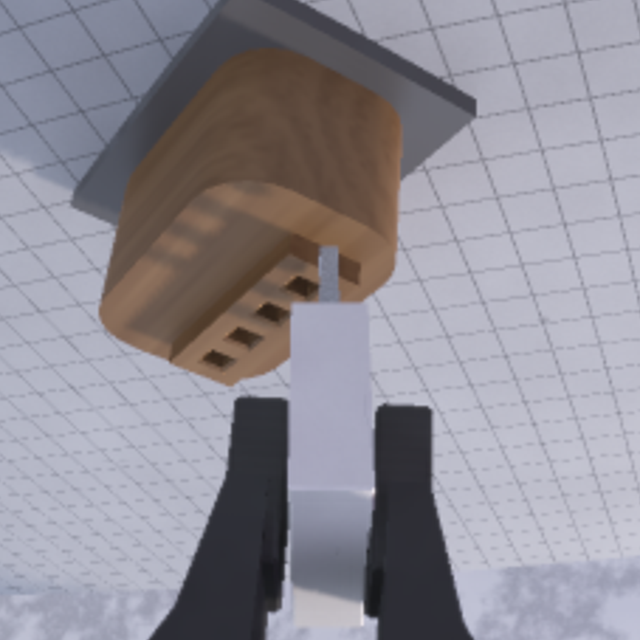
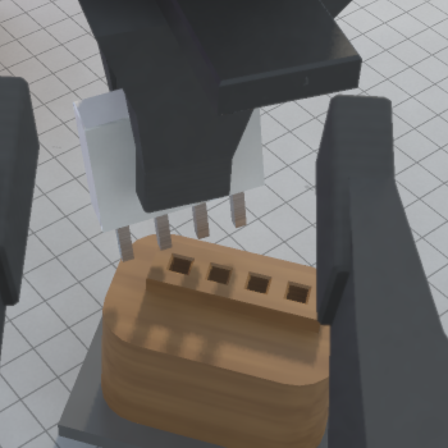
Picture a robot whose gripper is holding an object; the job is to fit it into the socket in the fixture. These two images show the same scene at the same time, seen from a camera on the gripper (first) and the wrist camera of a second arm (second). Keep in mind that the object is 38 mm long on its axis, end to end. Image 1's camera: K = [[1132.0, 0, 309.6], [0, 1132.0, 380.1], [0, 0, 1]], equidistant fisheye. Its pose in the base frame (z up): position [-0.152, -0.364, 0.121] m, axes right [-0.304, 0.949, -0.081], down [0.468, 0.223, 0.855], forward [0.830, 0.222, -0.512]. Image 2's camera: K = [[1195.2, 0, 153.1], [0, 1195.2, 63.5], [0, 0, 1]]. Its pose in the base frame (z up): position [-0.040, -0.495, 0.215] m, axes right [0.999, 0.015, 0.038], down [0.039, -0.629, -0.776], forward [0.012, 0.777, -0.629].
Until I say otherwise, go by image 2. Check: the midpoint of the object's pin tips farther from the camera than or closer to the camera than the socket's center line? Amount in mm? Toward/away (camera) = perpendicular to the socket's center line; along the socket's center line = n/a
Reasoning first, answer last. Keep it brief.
Image 2: leading end at (183, 239), socket at (238, 278)
Image 1: leading end at (327, 315), socket at (257, 327)
Let g be the gap along the axis, d the offset away from image 2's camera, and s the offset to the right in image 2
s ≈ -11.7 mm
In image 2 it looks 6.1 mm out along the axis: 0.66 g + 0.75 d + 0.03 s = 6.1
In image 1 it looks 9.3 mm across the axis (right is positive): 0.96 d - 0.29 s = 9.3
Solving: g = 2.8 mm, d = 6.2 mm
Answer: farther, 6.2 mm
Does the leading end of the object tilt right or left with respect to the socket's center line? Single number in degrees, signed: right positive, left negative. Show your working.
Leading end at (183, 239)
10 mm back along its center line: (179, 203)
If it were straight, that would be at (186, 204)
The difference has a component of 7.4 px left
At about 5.07 px/mm, that's 7.4 / 5.07 = 1.5 mm
Its rear end leans asin(1.5 / 10) = 9° that way, so its leading end points right
Answer: 9
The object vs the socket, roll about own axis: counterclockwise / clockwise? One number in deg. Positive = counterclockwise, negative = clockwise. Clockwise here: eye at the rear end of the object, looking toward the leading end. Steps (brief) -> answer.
Across its leading end, its midline runs from (121, 258) to (244, 221)
Matched to the socket, that would run from (121, 231) to (247, 247)
So it's rolled about 33° counterclockwise
Answer: 33
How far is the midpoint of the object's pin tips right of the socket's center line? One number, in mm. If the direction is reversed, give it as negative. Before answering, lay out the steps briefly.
Leading end at (183, 239), socket at (238, 278)
Gap along the axis ≈ 2.9 mm
Pushed straight in, it lands at (182, 249)
Its miss has a component of 58.3 px left
Scale that way ≈ 4.97 px/mm
Offset = 58.3 / 4.97 = 11.7 mm
Answer: -11.7
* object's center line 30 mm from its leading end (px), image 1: (329, 504)
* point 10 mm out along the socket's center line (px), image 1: (249, 387)
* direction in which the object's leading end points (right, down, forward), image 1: [0.00, -0.79, 0.62]
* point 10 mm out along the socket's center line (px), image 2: (242, 244)
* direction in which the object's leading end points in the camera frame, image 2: [0.10, 0.79, 0.60]
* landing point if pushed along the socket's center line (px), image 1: (329, 298)
